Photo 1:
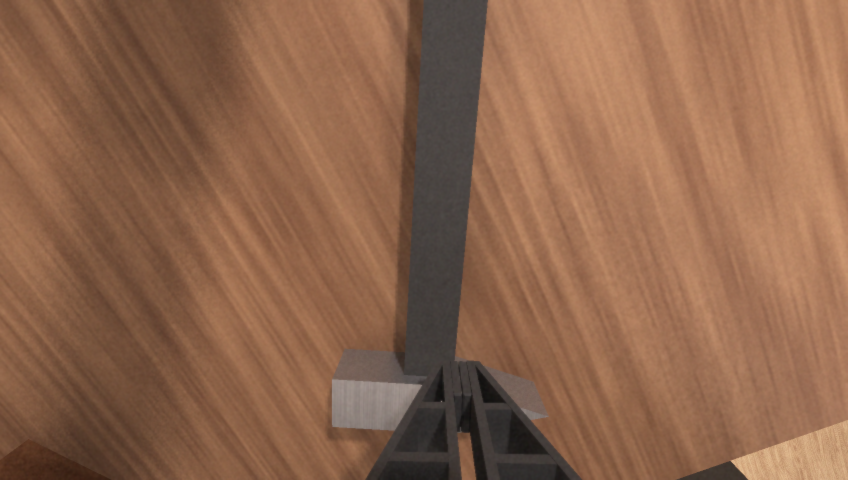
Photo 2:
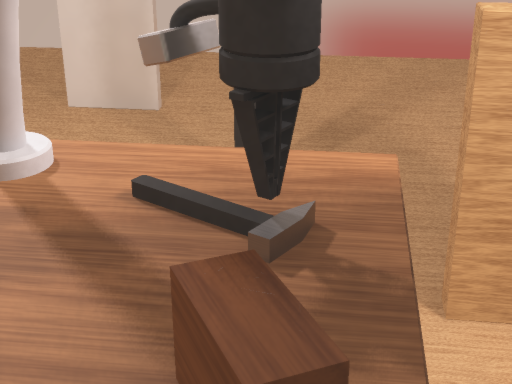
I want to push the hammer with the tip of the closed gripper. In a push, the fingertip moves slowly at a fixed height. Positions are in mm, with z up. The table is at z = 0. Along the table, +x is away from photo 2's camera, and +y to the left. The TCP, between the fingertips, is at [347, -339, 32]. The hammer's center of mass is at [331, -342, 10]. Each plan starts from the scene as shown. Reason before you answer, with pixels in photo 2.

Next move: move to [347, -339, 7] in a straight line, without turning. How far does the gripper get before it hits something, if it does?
Path of the gripper's tip: [268, 195] to [268, 223]
Height above the table: 32 mm to 7 mm
After 17 mm, a finger hits the hammer at [260, 213].
Answer: About 17 mm

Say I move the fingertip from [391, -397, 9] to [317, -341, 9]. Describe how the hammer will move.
Center of mass: [272, 229]
Path: [334, 198] to [272, 238]
Looking along the push, its line passes 8 mm left of the center of mass.
Pushing on the left turns it clockwise.
Answer: It slides, and turns clockwise by about 30° (seen from above).

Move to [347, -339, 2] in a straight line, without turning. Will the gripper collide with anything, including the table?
Path of the gripper's tip: [268, 195] to [268, 228]
Height above the table: 32 mm to 2 mm
After 18 mm, a finger hits the hammer at [260, 214].
Answer: Yes.

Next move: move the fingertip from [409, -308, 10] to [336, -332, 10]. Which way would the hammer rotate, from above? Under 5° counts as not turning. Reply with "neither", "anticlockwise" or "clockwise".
Center of mass: [272, 229]
Path: [232, 189] to [259, 226]
Looking along the push, its line passes 8 mm right of the center of mass.
Pushing on the right turns it counterclockwise.
Answer: anticlockwise

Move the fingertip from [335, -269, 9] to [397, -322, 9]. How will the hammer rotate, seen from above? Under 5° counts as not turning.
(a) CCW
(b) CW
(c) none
Center of mass: [272, 229]
Path: [180, 227] to [248, 195]
Looking along the push, its line passes 58 mm left of the center of mass.
Pushing on the left turns it clockwise.
Answer: b

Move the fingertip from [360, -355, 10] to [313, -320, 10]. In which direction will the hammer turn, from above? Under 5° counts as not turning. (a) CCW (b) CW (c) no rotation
Center of mass: [272, 229]
Path: [287, 213] to [244, 239]
Looking along the push, its line passes 7 mm right of the center of mass.
Pushing on the right turns it counterclockwise.
Answer: a
